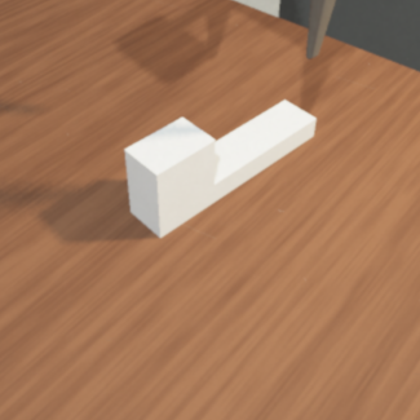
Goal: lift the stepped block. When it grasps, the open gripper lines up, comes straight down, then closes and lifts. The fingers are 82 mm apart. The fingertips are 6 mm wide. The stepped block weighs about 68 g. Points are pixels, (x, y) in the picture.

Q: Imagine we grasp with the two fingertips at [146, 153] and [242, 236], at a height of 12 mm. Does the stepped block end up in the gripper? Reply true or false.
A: true
